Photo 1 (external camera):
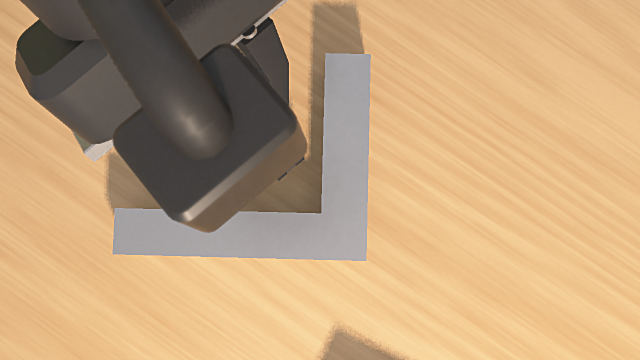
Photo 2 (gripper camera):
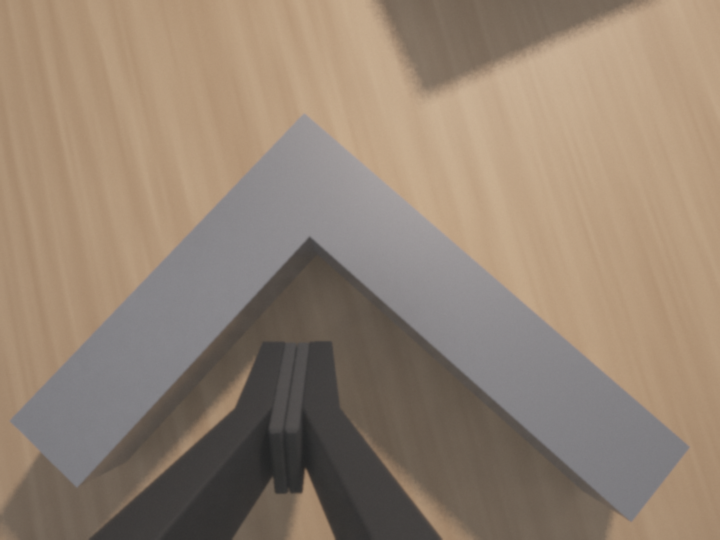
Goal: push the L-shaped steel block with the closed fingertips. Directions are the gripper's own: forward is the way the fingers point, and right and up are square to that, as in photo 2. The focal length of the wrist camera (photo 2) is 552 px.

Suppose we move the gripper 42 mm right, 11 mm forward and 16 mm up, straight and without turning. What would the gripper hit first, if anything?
The L-shaped steel block

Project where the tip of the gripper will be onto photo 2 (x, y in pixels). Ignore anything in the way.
[498, 275]

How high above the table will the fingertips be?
17 mm

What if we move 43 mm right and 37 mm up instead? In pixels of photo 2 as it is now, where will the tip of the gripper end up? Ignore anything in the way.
[532, 204]
